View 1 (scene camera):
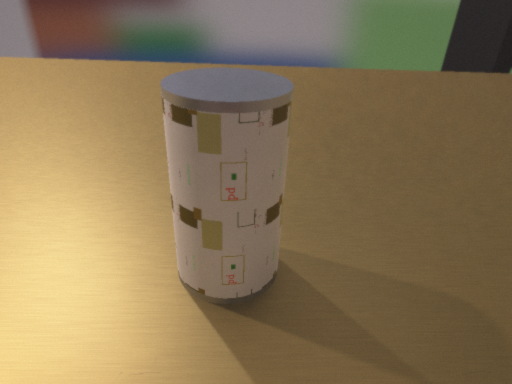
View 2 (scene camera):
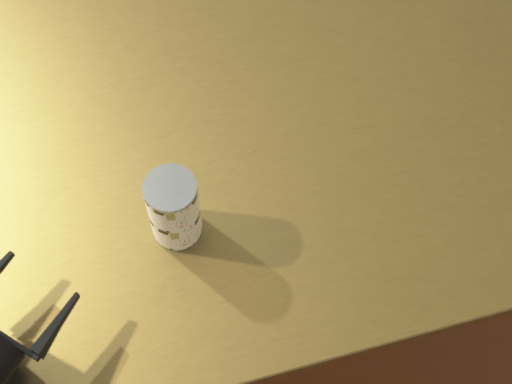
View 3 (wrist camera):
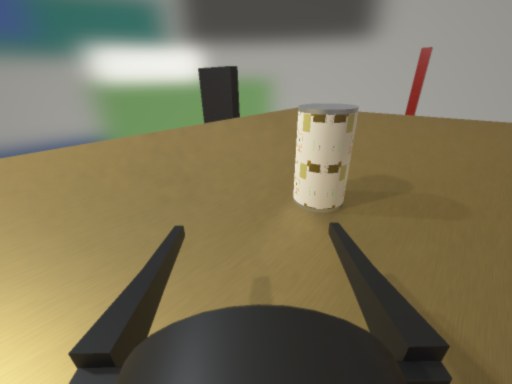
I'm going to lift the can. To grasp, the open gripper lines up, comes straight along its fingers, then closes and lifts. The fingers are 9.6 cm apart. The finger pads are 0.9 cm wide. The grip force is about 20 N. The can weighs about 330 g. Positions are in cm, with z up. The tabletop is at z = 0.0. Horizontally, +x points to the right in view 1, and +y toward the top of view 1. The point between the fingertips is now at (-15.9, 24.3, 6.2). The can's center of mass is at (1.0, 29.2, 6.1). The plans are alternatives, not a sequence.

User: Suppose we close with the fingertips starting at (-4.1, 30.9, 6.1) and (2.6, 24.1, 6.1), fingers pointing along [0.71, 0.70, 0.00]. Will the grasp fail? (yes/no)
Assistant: yes

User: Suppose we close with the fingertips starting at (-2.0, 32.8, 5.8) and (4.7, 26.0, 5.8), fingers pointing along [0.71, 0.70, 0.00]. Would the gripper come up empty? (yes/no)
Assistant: no

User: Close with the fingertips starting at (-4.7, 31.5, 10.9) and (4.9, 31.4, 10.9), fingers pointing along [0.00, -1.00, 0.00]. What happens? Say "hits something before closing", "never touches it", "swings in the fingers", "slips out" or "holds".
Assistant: slips out
